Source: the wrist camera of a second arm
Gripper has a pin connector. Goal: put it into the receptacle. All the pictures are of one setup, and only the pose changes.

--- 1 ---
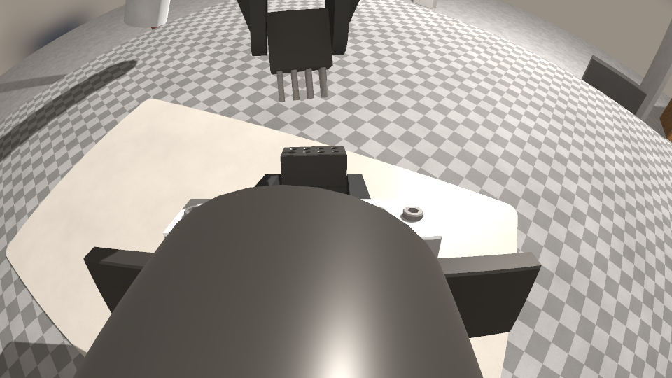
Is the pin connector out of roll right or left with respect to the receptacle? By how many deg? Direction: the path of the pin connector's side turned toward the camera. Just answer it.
right, 7°
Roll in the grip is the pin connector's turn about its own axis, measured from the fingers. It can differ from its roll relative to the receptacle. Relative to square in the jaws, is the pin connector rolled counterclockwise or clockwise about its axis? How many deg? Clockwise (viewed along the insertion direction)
0°
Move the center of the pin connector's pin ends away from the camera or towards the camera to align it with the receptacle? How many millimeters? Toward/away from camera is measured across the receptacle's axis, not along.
towards, 2.3 mm
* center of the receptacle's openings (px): (313, 150)

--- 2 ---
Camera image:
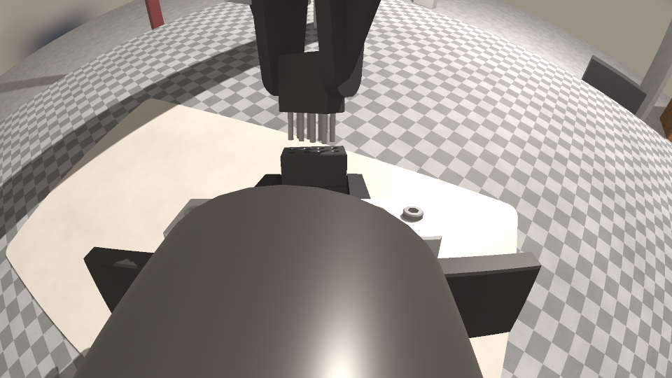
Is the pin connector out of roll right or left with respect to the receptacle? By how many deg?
left, 36°
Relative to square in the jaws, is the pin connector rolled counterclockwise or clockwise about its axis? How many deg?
0°
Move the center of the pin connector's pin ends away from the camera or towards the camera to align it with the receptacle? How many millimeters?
towards, 2.4 mm
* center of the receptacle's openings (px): (313, 150)

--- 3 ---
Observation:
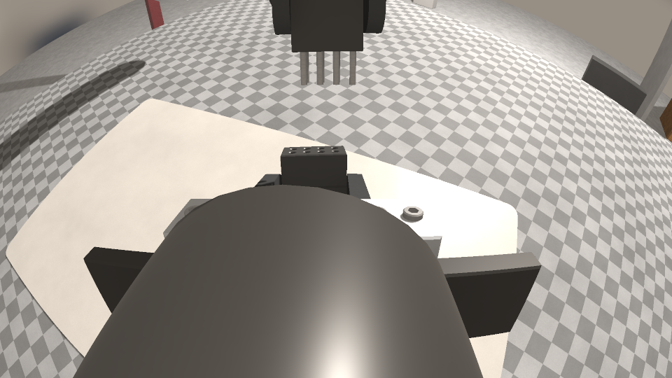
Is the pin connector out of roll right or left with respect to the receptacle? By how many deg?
left, 7°
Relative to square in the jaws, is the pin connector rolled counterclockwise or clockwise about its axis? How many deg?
clockwise, 7°
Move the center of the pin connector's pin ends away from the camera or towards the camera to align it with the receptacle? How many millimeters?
away, 8.3 mm
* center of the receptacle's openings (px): (313, 150)

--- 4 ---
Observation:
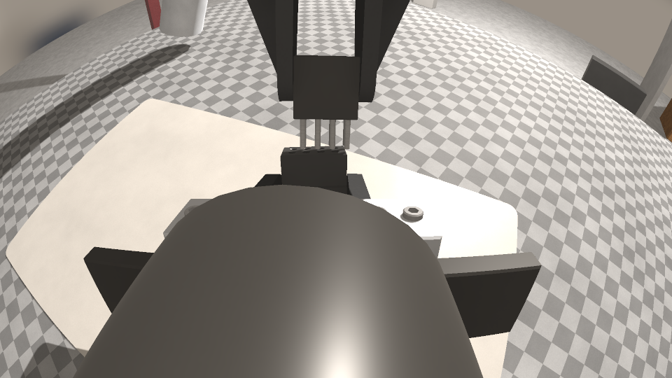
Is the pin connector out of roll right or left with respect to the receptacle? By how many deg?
0°
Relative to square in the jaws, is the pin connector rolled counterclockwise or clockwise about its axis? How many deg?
0°
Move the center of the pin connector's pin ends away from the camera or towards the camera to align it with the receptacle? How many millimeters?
away, 1.7 mm
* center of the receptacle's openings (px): (313, 150)

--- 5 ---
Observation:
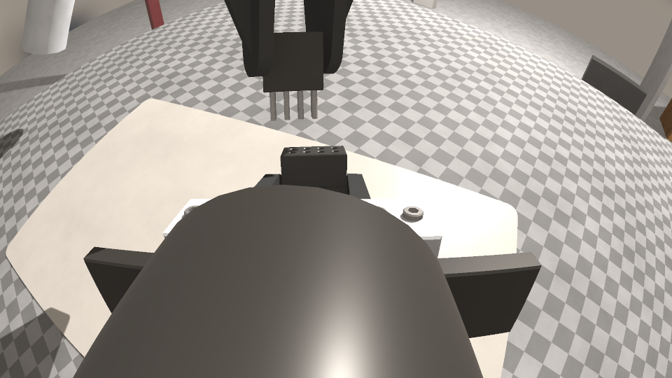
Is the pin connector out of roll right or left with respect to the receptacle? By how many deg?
right, 5°
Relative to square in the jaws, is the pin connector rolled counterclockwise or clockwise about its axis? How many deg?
clockwise, 24°
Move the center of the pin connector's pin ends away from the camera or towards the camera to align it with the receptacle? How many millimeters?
towards, 7.0 mm
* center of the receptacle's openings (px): (313, 150)
